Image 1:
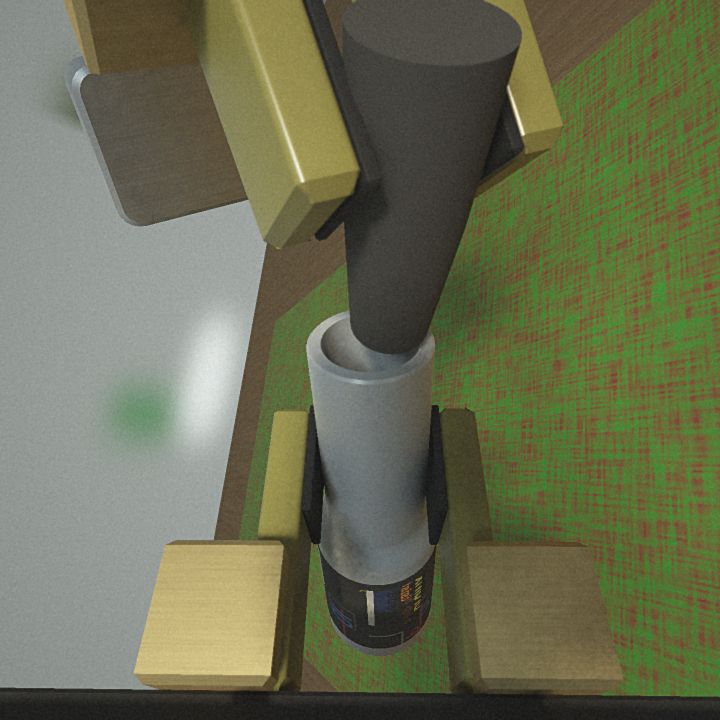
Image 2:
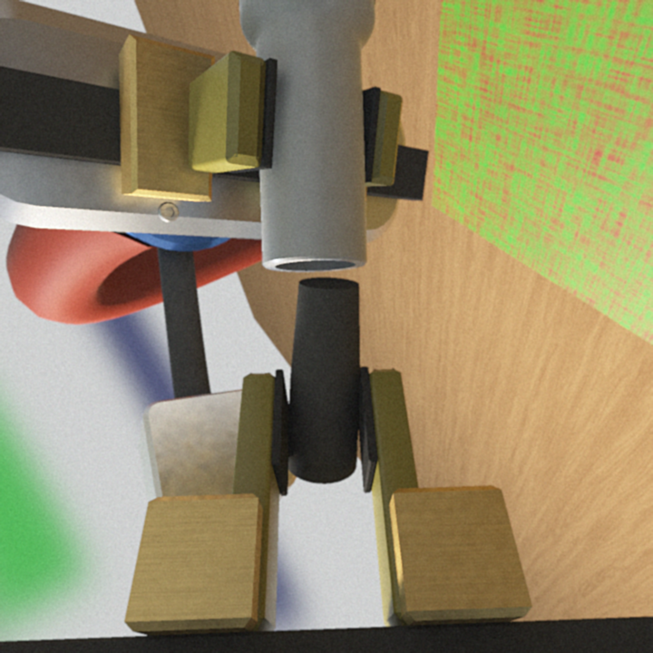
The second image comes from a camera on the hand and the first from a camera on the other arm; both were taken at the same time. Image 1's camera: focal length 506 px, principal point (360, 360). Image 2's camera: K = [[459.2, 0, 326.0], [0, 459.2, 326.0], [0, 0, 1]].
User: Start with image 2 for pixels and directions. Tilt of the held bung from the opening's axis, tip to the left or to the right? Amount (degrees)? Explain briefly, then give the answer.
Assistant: Tip at (329, 282)
30 mm back along its center line: (323, 422)
If it were straight, that would be at (333, 438)
The difference has a component of 9.7 px to the left
At about 4.96 px/mm, that's 9.7 / 4.96 = 2.0 mm
Its back end leans asin(2.0 / 30) = 4° that way, so its tip points to the right
Answer: 4° right
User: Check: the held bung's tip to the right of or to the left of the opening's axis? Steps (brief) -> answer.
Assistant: Tip at (329, 282), opening at (315, 266)
Gap along the axis ≈ 3.1 mm
Pushed straight in, it lands at (328, 266)
Its miss has a component of 13.2 px to the right
Scale that way ≈ 5.25 px/mm
Offset = 13.2 / 5.25 = 2.5 mm
Answer: right
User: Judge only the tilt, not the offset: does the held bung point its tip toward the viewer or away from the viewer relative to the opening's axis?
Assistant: toward
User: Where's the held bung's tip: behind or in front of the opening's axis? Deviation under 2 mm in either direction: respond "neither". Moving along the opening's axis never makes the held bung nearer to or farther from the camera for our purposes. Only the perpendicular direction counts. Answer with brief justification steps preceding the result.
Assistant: Image 2: tip at (329, 282), opening at (315, 266)
Image 1: tip at (389, 322), opening at (370, 340)
Let g be the gap along the axis, d the offset away from image 2's camera, and s the offset to the right in image 2
s ≈ 2.5 mm
In image 2 it looks 3.3 mm out along the axis: 0.99 g + 0.13 d = 3.3
In image 1 it looks 2.5 mm out along the axis: 0.81 g - 0.51 d + 0.28 s = 2.5
Solving: g = 3.1 mm, d = 1.5 mm
Answer: neither
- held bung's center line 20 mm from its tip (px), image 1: (405, 212)
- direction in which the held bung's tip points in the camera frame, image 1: [-0.05, 0.58, 0.81]
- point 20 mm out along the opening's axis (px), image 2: (318, 371)
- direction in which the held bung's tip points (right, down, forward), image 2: [0.04, -0.96, -0.29]
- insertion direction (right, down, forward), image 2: [-0.03, -1.00, 0.00]
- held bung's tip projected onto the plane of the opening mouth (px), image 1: (389, 339)
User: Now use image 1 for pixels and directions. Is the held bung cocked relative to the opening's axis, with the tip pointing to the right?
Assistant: no
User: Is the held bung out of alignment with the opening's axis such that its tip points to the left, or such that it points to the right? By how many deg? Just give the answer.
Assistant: 5° left
